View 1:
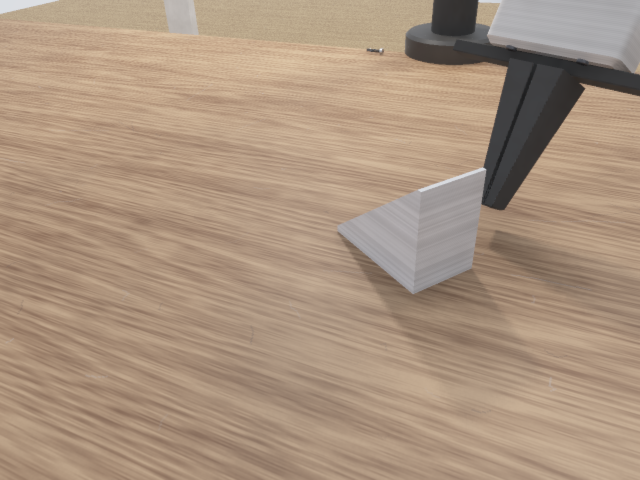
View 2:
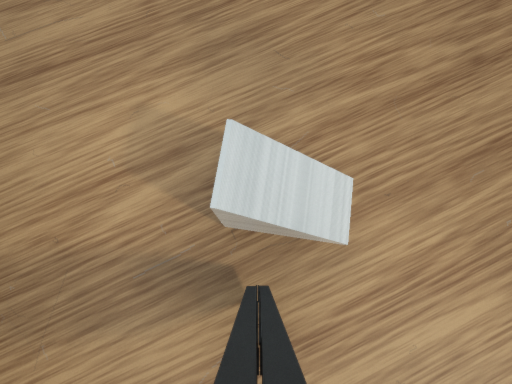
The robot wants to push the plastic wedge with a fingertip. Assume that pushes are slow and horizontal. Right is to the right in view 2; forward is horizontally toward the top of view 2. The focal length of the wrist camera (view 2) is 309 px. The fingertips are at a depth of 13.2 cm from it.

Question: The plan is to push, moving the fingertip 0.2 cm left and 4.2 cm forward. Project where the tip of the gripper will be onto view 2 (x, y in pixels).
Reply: (254, 202)

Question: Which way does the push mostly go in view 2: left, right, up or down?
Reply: up

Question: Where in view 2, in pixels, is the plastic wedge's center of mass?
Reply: (273, 192)

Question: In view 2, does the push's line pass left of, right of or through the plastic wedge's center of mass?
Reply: Left of it

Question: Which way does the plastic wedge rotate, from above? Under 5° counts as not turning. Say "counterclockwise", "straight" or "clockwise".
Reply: clockwise
